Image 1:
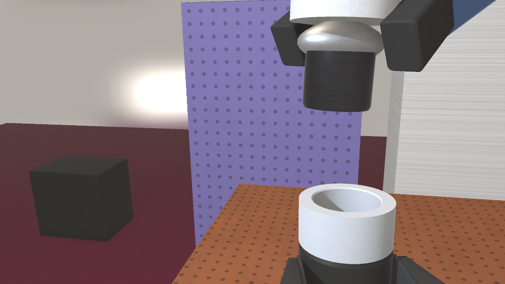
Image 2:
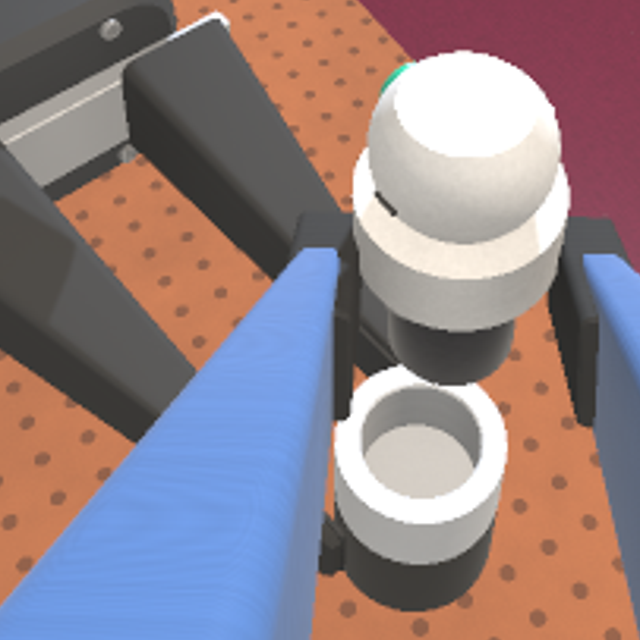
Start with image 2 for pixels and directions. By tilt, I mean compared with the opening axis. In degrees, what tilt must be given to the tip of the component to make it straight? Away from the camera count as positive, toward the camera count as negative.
-2.8°

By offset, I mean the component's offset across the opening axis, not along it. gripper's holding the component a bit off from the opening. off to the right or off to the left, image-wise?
to the right

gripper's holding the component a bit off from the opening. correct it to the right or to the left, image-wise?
to the left

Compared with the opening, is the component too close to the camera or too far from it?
Too far
